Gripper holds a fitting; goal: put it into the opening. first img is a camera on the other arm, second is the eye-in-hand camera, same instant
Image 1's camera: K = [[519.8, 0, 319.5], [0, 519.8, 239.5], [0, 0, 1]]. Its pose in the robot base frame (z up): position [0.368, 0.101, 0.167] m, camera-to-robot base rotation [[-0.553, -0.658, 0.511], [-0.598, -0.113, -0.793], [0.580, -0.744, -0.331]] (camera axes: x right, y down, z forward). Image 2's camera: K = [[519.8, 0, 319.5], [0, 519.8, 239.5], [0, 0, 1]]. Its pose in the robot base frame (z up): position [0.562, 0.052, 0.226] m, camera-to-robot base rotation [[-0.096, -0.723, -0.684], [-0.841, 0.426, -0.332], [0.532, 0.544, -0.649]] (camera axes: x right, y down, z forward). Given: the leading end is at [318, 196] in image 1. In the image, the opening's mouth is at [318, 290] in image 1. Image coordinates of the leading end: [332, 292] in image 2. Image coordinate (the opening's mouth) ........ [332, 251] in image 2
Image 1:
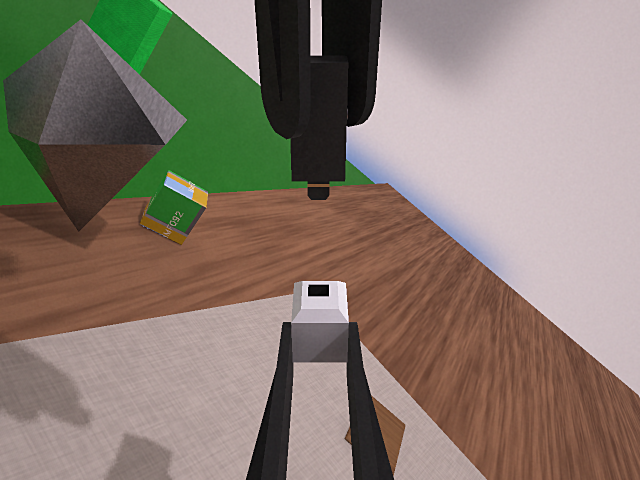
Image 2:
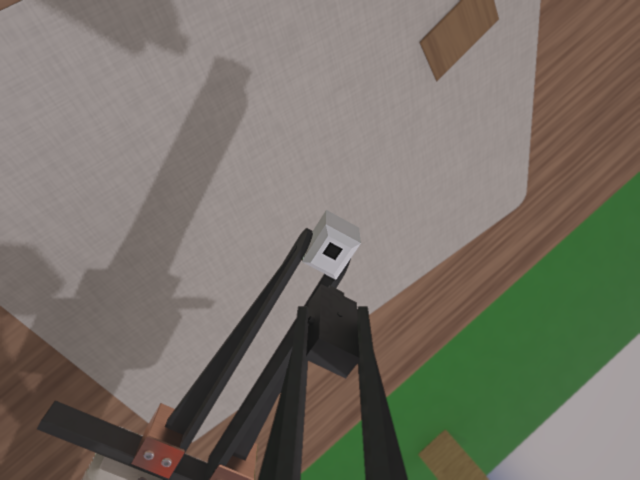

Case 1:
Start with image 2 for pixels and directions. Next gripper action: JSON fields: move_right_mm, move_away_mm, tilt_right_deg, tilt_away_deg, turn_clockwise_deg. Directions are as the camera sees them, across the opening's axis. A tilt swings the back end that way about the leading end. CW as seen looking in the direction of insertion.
{"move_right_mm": 0.0, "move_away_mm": 0.0, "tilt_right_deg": 0, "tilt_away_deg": 0, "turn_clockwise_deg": 0}
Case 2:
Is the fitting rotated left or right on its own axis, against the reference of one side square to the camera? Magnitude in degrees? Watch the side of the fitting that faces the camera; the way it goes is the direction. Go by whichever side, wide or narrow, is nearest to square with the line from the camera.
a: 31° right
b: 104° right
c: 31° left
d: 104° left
a
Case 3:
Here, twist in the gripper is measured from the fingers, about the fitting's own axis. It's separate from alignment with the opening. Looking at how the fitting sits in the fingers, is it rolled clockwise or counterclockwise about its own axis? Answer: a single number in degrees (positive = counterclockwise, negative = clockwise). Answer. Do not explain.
-31
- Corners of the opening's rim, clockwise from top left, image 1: [308, 284], [328, 284], [329, 296], [307, 296]
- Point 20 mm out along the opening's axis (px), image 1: [318, 225]
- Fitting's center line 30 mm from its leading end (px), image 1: [318, 69]
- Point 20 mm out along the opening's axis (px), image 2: [332, 279]
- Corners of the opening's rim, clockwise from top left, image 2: [329, 241], [343, 248], [335, 260], [321, 253]
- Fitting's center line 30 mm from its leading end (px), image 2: [332, 353]
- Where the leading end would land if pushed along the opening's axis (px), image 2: [332, 251]
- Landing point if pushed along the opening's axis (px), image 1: [318, 290]
